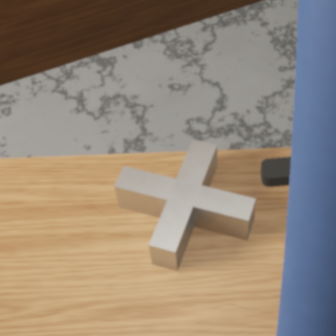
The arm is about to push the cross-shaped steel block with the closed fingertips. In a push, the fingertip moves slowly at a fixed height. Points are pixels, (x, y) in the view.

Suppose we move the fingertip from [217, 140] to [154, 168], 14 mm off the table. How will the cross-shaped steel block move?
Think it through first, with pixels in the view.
In the view, it goes mostly left.
The center of mass is at [185, 203].
The push's line passes above the center of mass.
Pushing left, above the center of mass, turns it counterclockwise.
Answer: It slides, and turns counterclockwise by about 30° (seen from above).
